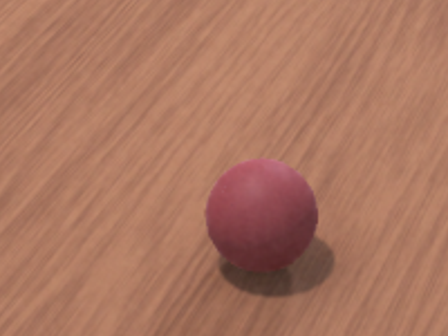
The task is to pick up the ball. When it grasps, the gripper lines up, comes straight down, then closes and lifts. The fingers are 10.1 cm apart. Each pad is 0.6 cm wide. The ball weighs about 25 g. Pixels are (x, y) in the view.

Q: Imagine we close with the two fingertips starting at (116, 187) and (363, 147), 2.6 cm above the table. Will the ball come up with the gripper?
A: No
